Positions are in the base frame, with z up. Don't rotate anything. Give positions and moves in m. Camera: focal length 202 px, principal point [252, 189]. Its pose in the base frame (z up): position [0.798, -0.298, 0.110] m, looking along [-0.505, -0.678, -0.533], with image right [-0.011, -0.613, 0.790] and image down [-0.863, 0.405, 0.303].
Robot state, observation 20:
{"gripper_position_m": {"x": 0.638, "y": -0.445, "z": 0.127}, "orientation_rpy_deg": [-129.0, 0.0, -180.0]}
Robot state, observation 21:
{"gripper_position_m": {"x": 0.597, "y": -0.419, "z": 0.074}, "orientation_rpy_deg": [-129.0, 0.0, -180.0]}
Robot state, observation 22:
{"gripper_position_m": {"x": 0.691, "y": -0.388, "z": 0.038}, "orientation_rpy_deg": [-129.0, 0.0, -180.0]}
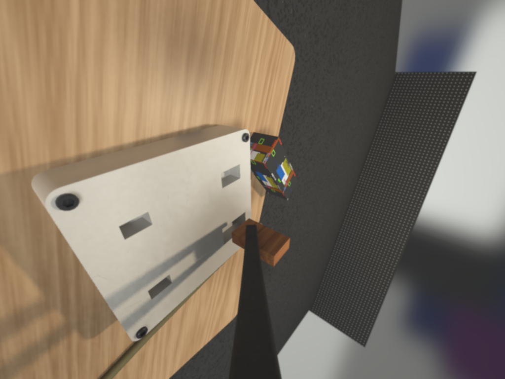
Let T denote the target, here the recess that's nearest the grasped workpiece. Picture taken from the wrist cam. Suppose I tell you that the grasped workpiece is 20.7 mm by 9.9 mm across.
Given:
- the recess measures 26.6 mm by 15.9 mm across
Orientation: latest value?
[-129.0, 0.0, -180.0]
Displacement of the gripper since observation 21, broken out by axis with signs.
{"x": 0.094, "y": 0.031, "z": -0.036}
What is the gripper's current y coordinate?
-0.388
